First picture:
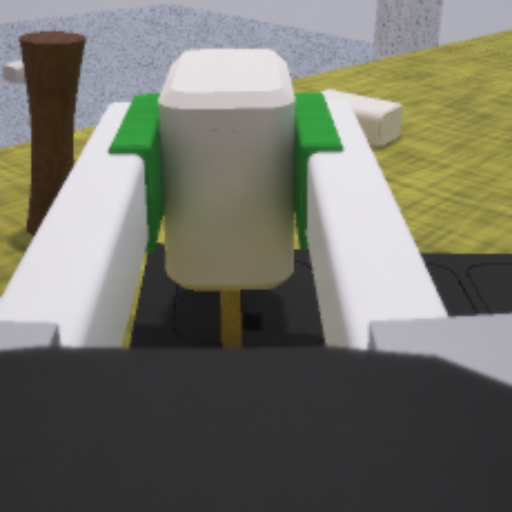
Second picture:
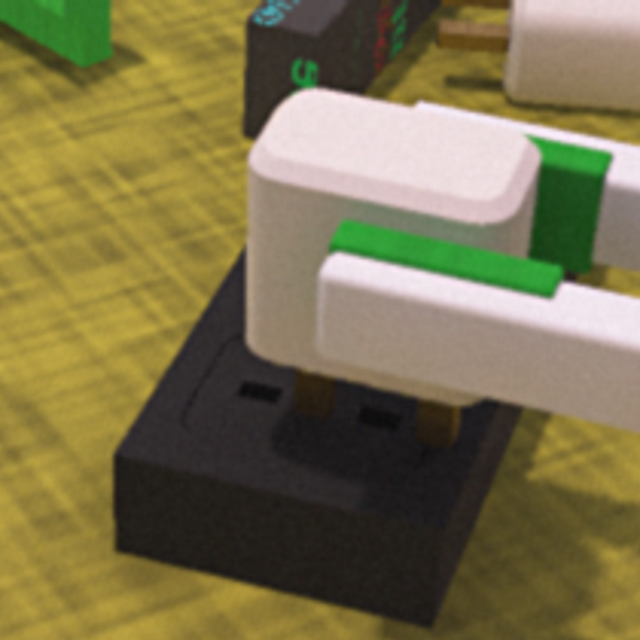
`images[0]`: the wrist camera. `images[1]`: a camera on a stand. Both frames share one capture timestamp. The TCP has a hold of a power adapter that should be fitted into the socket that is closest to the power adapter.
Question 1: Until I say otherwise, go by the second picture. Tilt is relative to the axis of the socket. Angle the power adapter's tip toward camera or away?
toward
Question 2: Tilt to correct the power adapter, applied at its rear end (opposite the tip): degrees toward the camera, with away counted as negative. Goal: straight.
-4°
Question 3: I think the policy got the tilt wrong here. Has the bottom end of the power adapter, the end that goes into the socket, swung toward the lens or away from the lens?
away
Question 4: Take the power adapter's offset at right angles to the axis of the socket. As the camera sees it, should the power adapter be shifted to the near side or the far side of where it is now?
the far side
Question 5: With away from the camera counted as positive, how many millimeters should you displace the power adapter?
7 mm
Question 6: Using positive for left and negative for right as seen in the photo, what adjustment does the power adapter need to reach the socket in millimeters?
+10 mm
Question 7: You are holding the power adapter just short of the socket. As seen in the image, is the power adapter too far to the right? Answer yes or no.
Yes
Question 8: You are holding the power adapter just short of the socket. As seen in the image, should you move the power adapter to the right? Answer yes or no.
No
